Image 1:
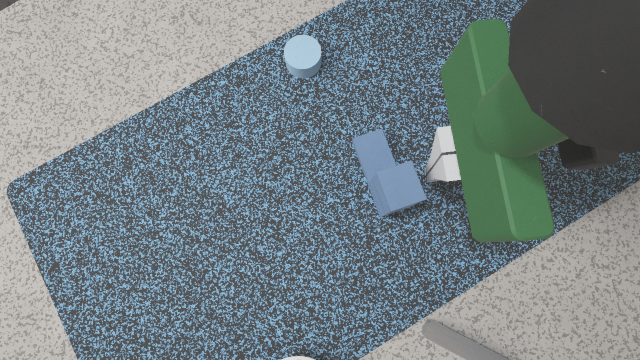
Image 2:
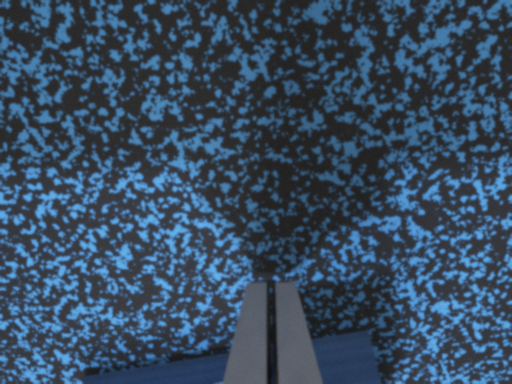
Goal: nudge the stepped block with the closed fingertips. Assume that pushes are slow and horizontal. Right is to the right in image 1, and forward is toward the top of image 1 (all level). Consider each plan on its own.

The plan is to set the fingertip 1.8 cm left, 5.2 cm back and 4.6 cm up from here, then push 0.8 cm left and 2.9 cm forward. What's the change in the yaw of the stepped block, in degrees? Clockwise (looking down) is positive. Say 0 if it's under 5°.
-8

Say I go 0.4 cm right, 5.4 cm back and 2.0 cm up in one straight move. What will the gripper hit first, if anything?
Nothing

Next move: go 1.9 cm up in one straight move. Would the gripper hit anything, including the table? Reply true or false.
false
